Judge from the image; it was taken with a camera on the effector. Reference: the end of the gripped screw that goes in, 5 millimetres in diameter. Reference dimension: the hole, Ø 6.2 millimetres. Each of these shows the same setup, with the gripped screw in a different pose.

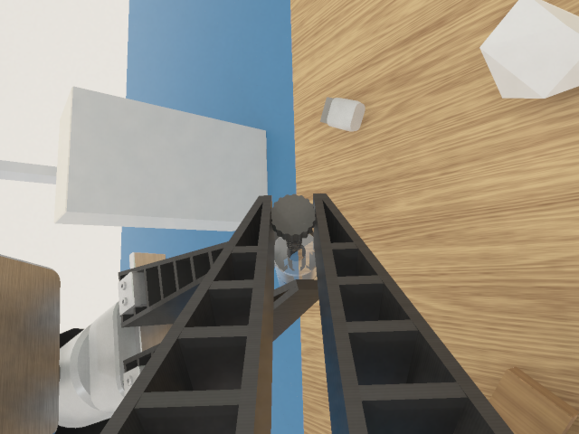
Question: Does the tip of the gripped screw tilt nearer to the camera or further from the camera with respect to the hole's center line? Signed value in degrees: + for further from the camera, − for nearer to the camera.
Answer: -0.8
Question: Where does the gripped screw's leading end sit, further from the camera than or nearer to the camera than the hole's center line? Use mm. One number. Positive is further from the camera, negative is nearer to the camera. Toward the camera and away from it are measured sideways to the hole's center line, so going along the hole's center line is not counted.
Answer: 1
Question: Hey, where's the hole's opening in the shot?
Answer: (296, 252)

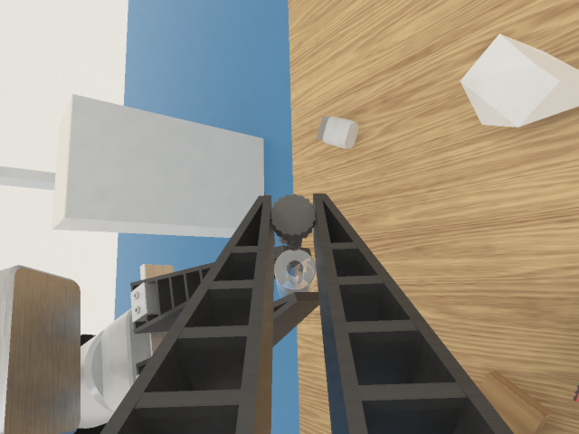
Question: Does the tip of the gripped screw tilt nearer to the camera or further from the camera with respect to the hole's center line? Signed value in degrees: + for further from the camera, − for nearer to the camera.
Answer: 0.0
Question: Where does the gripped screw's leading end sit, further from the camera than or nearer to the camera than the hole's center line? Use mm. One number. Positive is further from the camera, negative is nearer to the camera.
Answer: 0
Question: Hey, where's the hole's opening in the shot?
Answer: (295, 268)

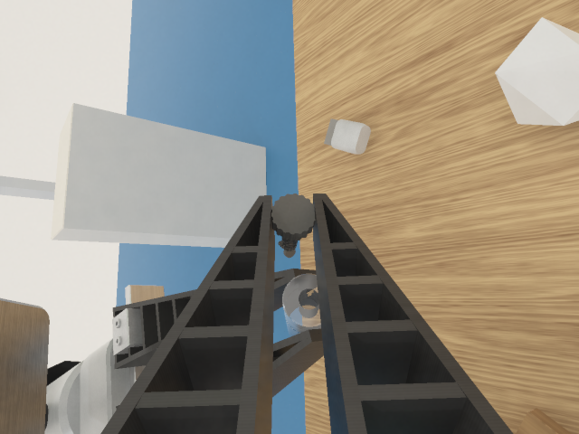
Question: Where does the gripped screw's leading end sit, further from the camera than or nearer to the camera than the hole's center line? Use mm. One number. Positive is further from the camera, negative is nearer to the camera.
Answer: 17
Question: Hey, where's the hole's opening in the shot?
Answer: (309, 299)

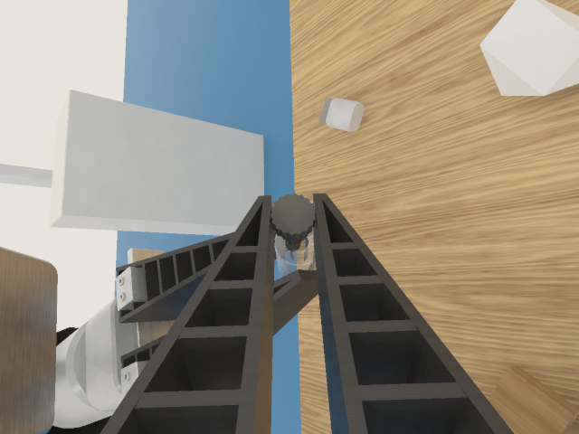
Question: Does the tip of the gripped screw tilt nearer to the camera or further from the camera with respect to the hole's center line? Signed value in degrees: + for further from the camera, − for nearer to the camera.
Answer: -1.0
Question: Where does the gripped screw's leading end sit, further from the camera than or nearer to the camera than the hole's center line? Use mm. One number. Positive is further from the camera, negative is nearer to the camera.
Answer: -2
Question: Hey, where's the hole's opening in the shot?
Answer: (298, 241)

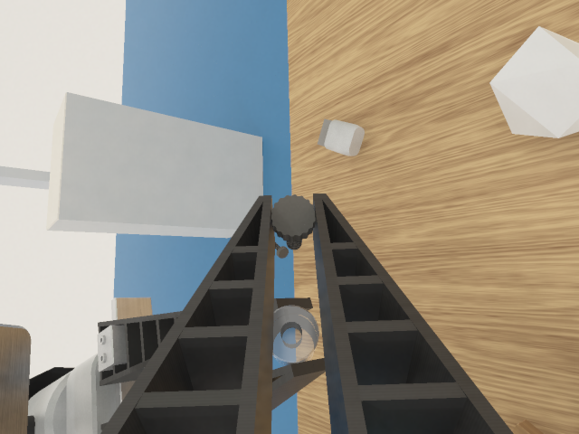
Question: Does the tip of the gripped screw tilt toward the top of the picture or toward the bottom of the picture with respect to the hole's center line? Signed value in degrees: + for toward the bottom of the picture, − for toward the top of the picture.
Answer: -0.9
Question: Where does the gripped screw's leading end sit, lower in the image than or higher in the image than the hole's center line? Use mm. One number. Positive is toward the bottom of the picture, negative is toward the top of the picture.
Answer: -27
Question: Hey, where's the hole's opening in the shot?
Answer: (291, 332)

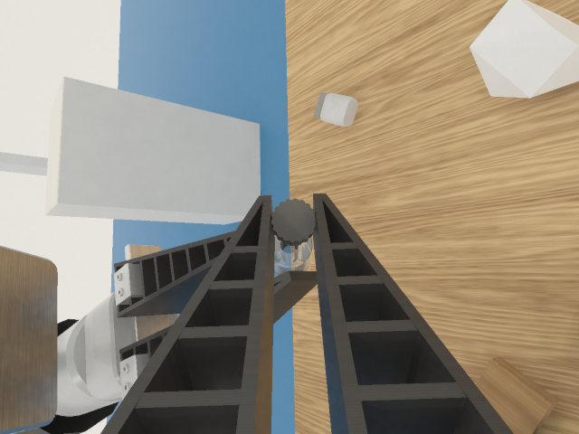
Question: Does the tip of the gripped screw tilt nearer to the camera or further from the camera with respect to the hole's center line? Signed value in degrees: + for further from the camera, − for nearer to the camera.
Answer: 6.7
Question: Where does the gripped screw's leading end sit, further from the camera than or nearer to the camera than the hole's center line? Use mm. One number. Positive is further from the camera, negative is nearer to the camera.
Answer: -1
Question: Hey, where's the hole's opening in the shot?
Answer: (289, 244)

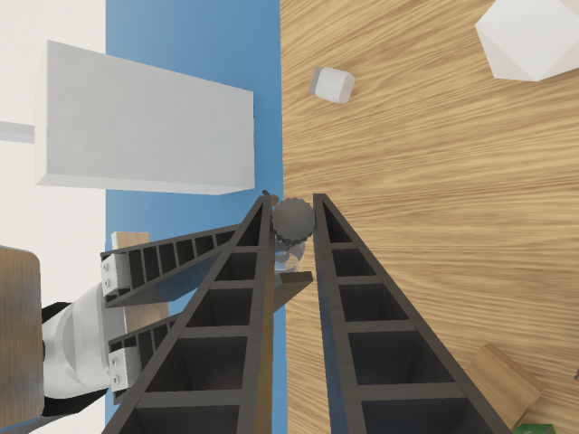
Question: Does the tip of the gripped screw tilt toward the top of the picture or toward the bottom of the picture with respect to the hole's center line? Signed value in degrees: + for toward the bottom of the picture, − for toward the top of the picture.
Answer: 0.0
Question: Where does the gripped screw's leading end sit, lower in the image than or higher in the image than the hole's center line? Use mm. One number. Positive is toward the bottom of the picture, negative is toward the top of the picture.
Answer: -1
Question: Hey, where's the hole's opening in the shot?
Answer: (280, 245)

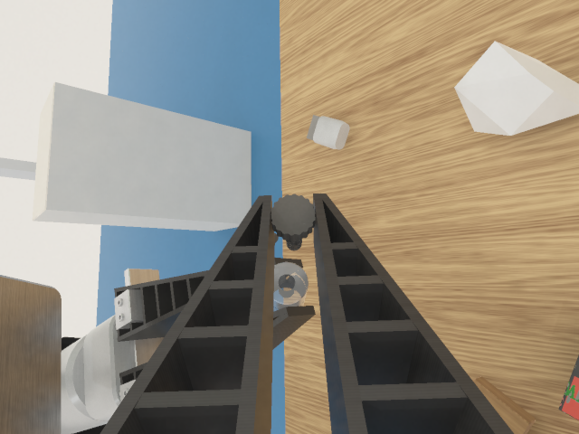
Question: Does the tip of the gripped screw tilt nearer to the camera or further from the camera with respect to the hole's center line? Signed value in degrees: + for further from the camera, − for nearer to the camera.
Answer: -0.9
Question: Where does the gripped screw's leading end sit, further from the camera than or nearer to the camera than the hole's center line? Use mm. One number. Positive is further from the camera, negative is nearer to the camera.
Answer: 6
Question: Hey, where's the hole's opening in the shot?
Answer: (286, 282)
